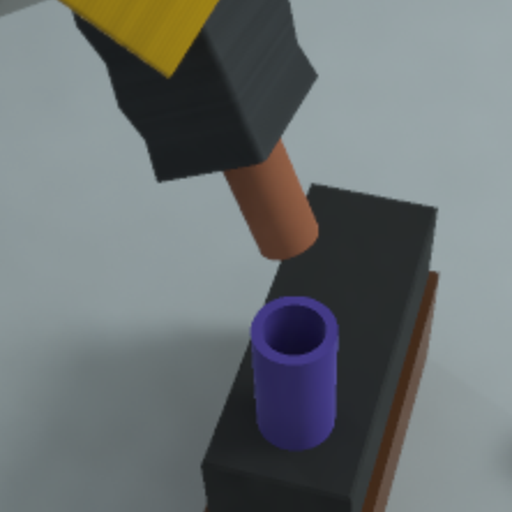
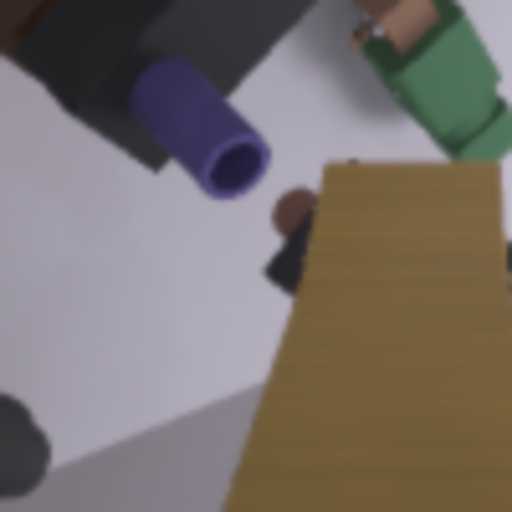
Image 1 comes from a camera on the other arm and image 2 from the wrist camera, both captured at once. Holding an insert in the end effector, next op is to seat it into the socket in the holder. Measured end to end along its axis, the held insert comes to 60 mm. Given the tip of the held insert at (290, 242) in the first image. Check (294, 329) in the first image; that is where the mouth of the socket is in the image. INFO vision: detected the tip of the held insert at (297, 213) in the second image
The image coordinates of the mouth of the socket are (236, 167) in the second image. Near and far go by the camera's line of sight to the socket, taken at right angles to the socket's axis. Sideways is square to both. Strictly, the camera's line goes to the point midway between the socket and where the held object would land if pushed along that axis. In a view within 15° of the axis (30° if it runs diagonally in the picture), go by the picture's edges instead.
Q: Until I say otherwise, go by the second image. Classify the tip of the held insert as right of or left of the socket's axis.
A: right
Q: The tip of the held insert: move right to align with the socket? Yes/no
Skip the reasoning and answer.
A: no
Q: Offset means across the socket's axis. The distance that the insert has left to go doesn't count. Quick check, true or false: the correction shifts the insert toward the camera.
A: False
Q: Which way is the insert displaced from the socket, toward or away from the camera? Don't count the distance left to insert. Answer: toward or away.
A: toward
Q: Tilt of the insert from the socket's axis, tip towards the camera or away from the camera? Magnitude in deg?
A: away, 25°
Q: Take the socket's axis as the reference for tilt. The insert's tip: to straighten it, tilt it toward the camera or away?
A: Toward, by 25°.
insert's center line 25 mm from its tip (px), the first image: (210, 63)
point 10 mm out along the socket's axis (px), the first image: (293, 282)
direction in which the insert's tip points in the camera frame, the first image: [0.36, 0.71, 0.61]
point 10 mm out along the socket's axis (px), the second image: (271, 205)
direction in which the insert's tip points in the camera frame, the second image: [-0.48, -0.31, 0.82]
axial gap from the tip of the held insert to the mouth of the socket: 15.3 mm
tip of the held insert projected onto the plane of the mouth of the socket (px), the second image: (242, 155)
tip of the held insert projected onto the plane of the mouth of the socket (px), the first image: (292, 317)
